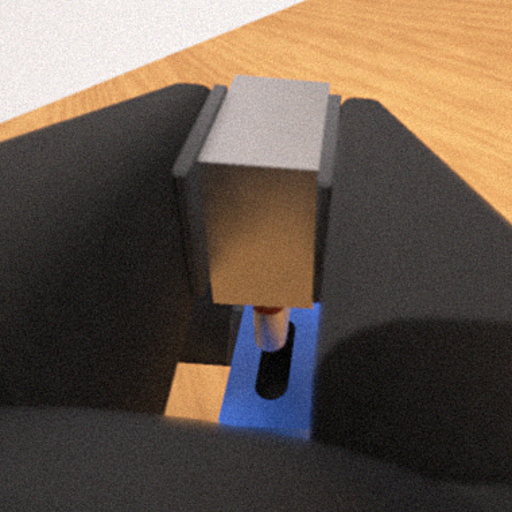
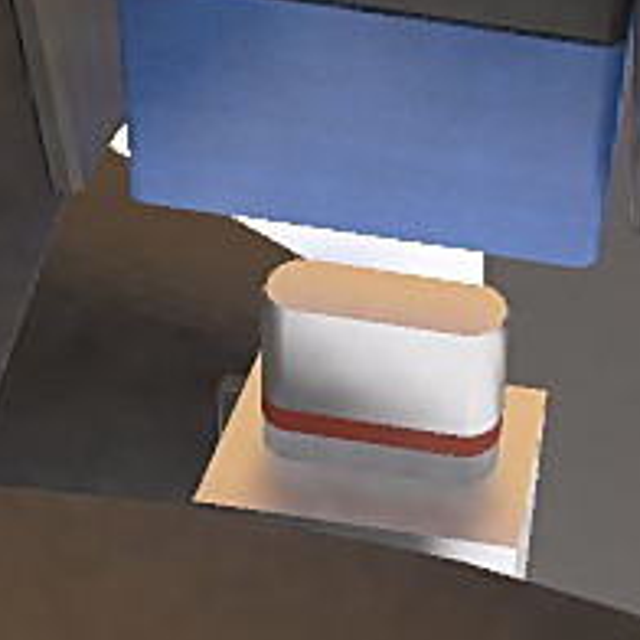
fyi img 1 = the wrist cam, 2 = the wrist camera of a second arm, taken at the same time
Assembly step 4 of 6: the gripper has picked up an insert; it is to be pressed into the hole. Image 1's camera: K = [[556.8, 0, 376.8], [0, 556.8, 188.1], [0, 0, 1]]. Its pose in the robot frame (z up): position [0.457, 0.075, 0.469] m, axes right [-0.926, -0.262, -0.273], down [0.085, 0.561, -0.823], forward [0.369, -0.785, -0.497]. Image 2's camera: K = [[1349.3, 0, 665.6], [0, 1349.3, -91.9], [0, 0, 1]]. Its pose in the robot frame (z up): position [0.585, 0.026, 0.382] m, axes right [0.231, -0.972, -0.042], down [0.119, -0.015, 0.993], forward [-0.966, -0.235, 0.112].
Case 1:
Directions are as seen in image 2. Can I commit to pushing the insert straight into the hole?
Yes. It's lined up and straight, so push it straight in.
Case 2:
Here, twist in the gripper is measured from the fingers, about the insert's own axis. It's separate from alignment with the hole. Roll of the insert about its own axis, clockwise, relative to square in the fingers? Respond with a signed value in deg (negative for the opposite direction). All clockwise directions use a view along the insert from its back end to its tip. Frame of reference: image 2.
0.0
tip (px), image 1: (275, 311)
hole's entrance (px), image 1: (276, 356)
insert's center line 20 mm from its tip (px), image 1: (273, 211)
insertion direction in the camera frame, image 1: [-0.10, 0.79, 0.60]
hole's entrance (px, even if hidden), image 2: (393, 151)
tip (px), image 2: (387, 296)
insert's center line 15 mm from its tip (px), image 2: (380, 465)
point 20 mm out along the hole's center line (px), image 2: (382, 399)
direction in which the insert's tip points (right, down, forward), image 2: [0.13, -0.87, -0.47]
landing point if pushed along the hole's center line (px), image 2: (393, 151)
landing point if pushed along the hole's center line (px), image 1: (276, 356)
